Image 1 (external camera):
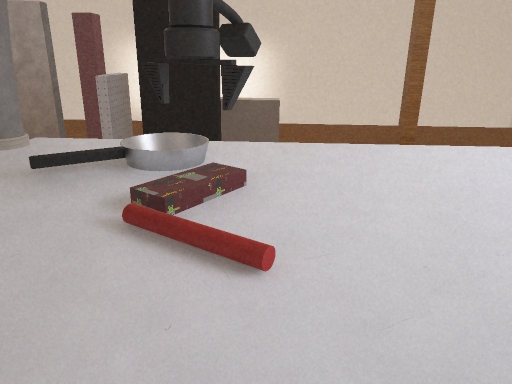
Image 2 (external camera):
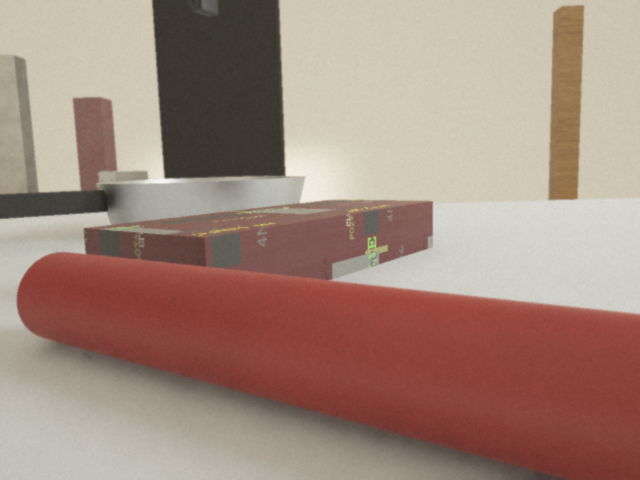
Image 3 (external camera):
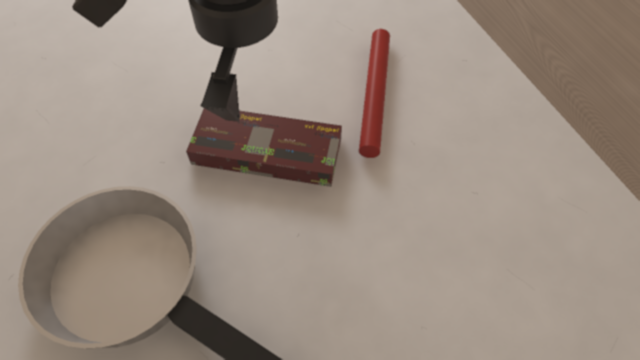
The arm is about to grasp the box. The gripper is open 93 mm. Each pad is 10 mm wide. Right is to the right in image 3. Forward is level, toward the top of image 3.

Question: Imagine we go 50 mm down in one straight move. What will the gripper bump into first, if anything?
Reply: Nothing
